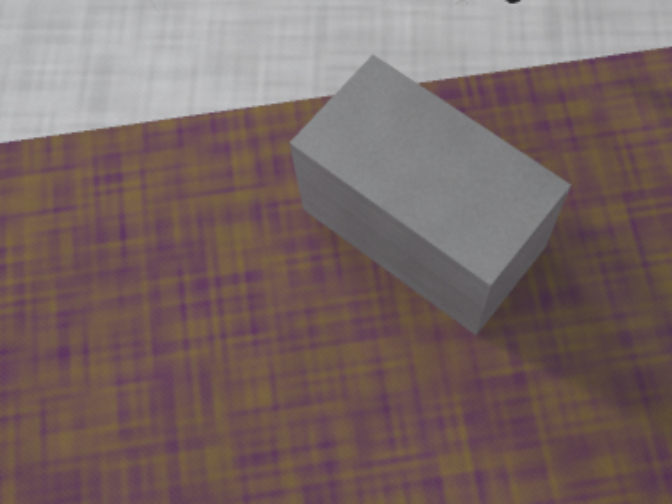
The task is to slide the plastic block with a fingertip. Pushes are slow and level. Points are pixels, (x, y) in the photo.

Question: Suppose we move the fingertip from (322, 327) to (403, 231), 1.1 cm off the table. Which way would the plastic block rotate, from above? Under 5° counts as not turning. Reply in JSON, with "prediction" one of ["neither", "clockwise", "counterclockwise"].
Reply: {"prediction": "neither"}
